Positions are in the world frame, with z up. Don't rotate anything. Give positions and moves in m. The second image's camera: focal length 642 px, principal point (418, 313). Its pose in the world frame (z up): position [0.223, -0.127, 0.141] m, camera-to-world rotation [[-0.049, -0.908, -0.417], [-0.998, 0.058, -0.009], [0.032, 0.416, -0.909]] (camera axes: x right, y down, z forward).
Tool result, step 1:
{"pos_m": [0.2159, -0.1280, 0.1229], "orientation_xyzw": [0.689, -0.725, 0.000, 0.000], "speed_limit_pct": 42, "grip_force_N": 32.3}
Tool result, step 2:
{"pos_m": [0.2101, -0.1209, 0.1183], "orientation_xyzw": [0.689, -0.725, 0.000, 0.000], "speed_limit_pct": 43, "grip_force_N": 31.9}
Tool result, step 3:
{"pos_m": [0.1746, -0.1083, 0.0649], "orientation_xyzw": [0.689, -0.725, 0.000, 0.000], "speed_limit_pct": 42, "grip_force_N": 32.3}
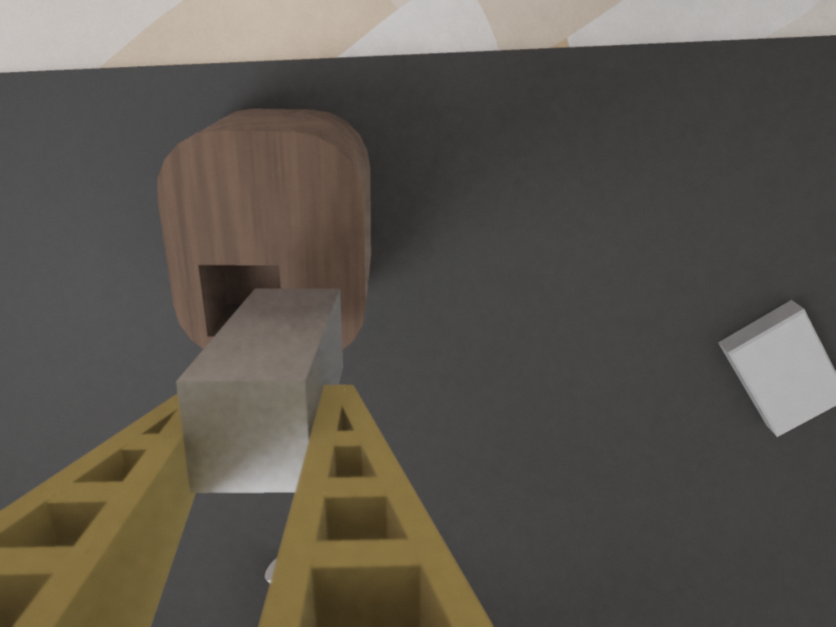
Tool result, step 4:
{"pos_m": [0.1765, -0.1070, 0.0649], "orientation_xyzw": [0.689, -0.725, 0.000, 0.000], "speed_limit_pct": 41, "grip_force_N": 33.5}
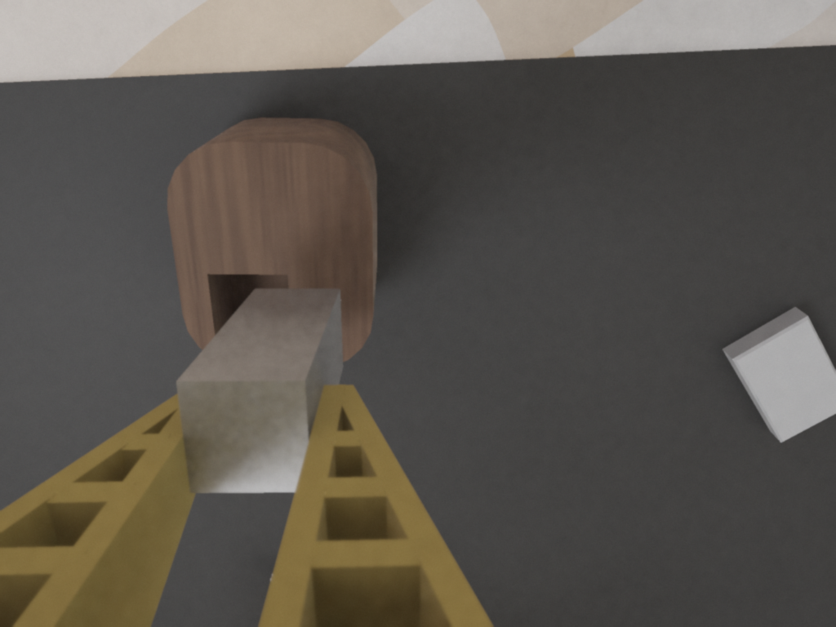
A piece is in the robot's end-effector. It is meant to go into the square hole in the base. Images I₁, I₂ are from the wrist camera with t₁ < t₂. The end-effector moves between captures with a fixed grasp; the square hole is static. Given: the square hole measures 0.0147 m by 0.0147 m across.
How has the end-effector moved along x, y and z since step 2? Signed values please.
[-0.0336, 0.0139, -0.0534]
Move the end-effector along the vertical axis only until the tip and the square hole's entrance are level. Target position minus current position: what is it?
[0.0000, 0.0000, -0.0116]
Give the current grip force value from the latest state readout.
33.5 N
